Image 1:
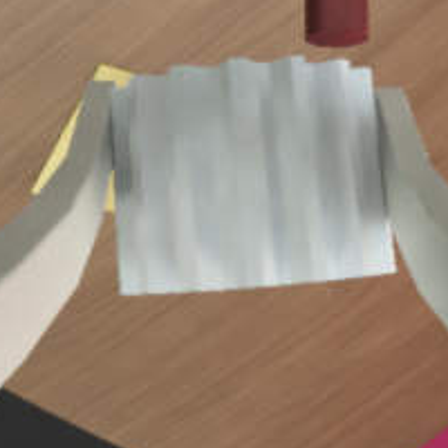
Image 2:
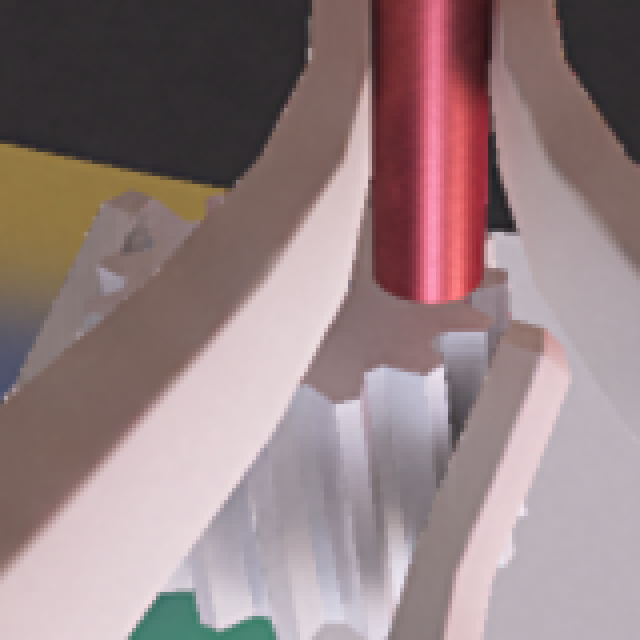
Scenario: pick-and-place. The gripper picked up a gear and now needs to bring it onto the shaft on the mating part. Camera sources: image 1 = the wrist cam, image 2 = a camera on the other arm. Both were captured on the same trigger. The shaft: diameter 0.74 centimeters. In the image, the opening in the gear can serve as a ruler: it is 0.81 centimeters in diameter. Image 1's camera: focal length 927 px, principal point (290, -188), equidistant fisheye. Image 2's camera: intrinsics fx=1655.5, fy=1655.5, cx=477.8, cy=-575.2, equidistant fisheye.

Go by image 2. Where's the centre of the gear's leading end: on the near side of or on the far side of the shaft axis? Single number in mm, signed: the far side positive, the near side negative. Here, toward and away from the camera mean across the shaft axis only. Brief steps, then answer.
Image 2: leading end at (295, 283), shaft at (428, 269)
Image 1: leading end at (240, 89), shaft at (337, 39)
Let g be the gap along the axis, d the offset away from image 2's camera, and s the offset to the right in image 2
s ≈ -9.0 mm
In image 2 it looks 1.3 mm out along the axis: 0.81 g - 0.59 d - 0.03 s = 1.3
In image 1 it looks 5.6 mm out along the axis: 0.96 g + 0.21 d + 0.16 s = 5.6
Solving: g = 5.9 mm, d = 6.4 mm
So: 6.4
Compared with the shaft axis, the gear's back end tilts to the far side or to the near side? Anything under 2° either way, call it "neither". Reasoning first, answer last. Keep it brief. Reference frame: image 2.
Leading end at (295, 283)
20 mm back along its center line: (324, 490)
If it were straight, that would be at (303, 482)
The difference has a component of 8.7 px to the near side
At about 8.55 px/mm, that's 8.7 / 8.55 = 1.0 mm
Its back end leans asin(1.0 / 20) = 3° that way, so its leading end points to the far side
So: near side
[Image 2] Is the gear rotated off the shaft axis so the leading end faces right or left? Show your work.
Leading end at (295, 283)
20 mm back along its center line: (324, 490)
If it were straight, that would be at (303, 482)
The difference has a component of 21.6 px right
At about 13.24 px/mm, that's 21.6 / 13.24 = 1.6 mm
Its back end leans asin(1.6 / 20) = 5° that way, so its leading end points left
So: left
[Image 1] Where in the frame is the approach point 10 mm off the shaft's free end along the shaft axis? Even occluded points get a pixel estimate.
(338, 124)
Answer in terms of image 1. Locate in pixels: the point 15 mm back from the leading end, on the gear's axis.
(252, 219)
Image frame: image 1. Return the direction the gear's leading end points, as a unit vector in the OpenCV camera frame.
[-0.10, -0.87, 0.48]
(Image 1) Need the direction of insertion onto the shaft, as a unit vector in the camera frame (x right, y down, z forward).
[0.00, -0.87, 0.49]
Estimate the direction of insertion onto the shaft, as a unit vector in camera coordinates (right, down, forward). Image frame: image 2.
[0.02, -0.99, -0.12]
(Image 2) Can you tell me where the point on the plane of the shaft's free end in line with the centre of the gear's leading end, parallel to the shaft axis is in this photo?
(293, 217)
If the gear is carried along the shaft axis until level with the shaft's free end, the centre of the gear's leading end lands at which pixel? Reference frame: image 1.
(241, 39)
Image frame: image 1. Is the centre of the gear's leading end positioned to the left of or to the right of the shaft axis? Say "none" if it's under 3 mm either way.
left
